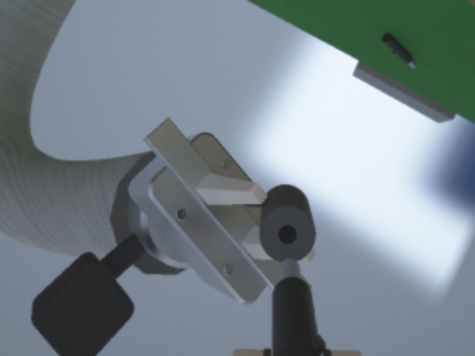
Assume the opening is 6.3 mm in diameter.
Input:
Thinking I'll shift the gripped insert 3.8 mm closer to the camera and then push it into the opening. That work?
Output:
Yes. It's already straight, so go ahead.
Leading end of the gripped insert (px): (289, 268)
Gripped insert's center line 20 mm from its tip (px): (293, 309)
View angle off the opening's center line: 24°
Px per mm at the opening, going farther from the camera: 3.0
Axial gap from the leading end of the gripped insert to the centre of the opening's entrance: 14.2 mm
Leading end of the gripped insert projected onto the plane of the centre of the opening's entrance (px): (287, 246)
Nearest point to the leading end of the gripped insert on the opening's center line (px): (289, 255)
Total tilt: 1°
